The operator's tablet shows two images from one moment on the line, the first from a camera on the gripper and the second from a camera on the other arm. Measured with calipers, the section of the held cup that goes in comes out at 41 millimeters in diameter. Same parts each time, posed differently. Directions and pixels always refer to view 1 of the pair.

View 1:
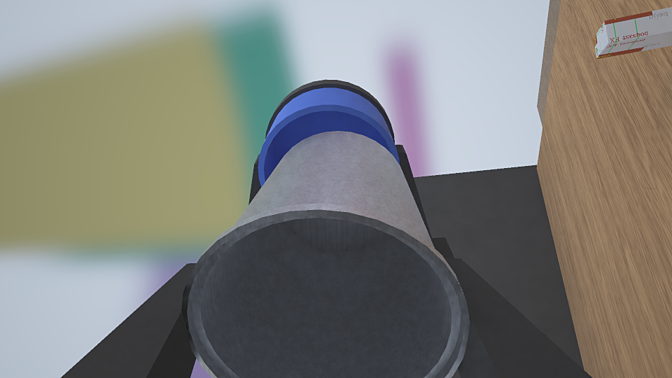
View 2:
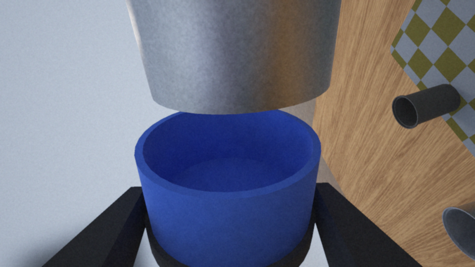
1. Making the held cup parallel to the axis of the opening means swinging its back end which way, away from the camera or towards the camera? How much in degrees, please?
3° away
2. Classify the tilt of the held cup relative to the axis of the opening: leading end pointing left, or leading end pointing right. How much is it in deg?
3° right
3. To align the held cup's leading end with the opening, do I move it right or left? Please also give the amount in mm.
3.2 mm left
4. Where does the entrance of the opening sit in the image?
(329, 174)
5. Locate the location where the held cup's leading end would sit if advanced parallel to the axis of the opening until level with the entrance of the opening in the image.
(338, 174)

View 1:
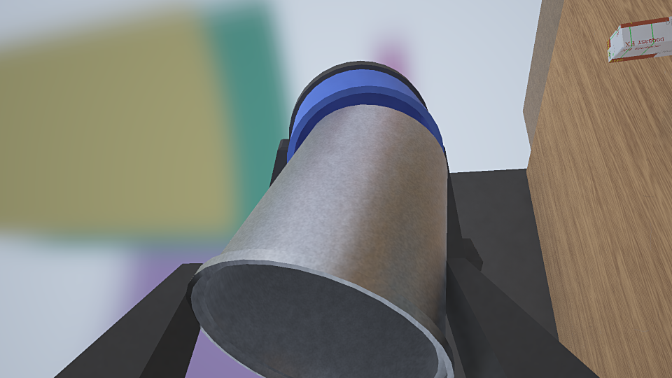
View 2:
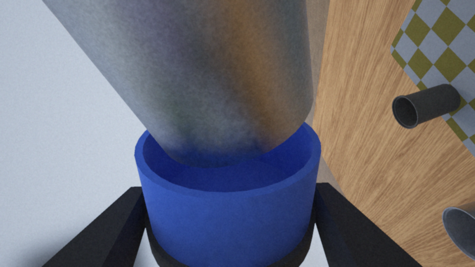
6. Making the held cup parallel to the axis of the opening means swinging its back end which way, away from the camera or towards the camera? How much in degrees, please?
8° towards
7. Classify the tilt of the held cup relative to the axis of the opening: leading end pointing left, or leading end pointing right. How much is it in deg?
20° right
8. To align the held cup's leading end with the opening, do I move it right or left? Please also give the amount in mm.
1.7 mm left
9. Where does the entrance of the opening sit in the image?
(365, 164)
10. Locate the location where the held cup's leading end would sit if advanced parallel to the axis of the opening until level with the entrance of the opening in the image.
(369, 158)
